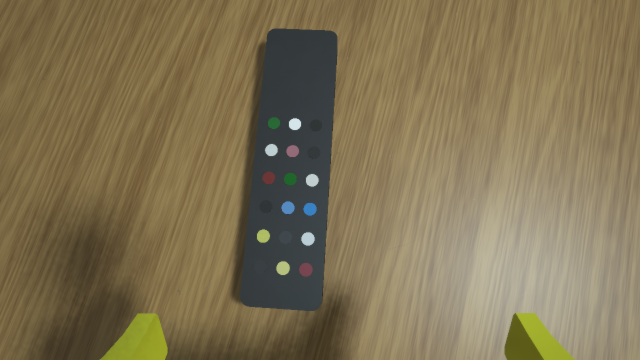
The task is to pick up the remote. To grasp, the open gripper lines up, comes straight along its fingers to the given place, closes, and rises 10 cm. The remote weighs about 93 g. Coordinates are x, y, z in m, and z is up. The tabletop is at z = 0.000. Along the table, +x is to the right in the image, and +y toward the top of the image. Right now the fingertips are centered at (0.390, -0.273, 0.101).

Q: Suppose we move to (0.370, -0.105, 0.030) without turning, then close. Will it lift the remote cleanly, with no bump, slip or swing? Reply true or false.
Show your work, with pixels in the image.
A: Open fingertips: (205, 5) and (389, 1)
Their height above the table: 0.030 m
Way in: clear.
Between the pads: nothing. They close 0.011 m to the side of it.
Answer: false
